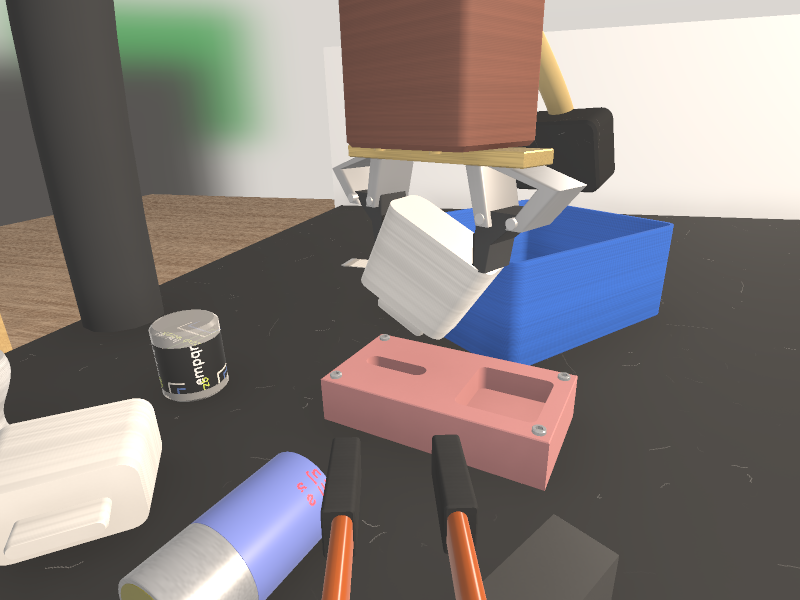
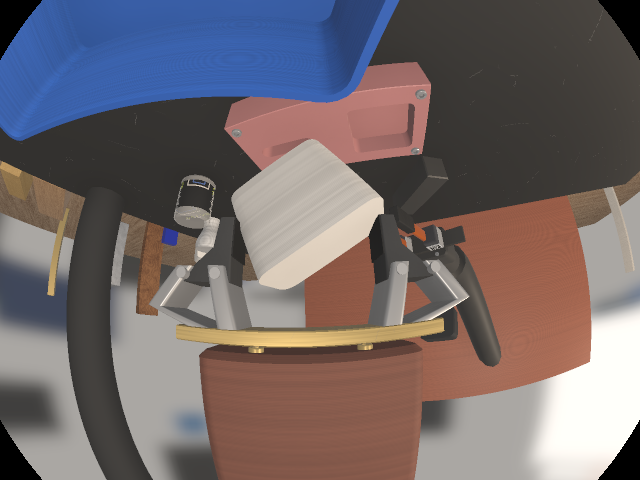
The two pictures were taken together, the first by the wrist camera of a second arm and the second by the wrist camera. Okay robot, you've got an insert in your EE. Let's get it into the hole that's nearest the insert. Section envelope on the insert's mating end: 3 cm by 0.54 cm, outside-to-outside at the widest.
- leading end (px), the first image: (399, 319)
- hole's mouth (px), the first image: (395, 365)
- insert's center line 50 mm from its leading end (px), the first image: (443, 242)
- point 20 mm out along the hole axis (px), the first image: (394, 330)
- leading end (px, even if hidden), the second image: (272, 167)
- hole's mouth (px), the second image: (287, 147)
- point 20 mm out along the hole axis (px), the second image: (285, 174)
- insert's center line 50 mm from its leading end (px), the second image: (319, 238)
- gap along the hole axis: 21.5 mm
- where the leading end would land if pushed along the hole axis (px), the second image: (275, 138)
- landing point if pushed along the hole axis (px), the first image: (400, 355)
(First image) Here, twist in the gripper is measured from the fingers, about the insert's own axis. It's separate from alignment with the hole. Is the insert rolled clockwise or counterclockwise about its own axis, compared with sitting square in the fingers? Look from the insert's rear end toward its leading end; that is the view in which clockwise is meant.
counterclockwise
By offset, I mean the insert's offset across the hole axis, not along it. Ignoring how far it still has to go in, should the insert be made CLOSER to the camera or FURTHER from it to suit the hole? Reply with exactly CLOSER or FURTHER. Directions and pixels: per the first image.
CLOSER
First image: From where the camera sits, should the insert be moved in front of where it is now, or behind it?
in front
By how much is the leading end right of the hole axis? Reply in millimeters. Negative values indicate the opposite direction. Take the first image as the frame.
2.5
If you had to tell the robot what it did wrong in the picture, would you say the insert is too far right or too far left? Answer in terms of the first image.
I'd say it's too far right.
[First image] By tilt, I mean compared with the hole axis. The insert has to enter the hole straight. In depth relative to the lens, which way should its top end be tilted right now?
Away from the lens
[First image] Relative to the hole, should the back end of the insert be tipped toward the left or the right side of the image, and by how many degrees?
Toward the left side, 26 degrees
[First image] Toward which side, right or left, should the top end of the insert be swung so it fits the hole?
left
